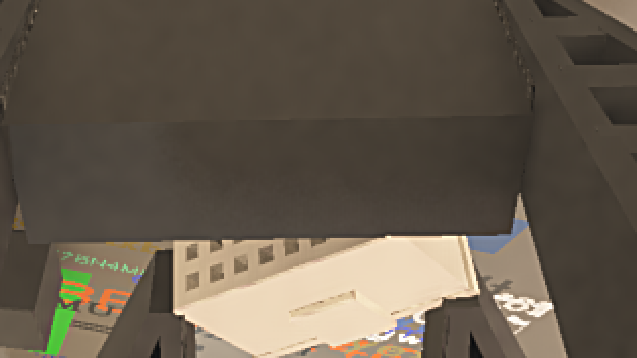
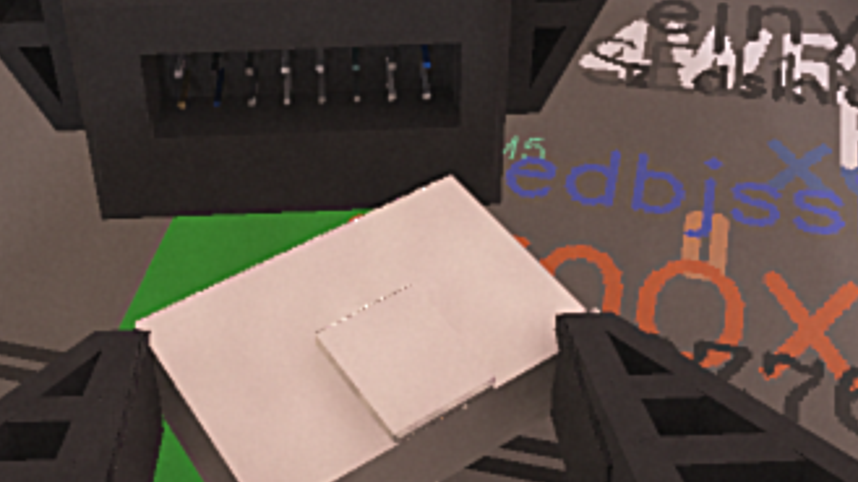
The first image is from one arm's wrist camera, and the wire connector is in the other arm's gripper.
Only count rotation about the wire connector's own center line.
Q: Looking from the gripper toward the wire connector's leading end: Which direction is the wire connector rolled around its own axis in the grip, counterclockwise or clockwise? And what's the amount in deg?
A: clockwise, 4°
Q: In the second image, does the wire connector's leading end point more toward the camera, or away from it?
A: away
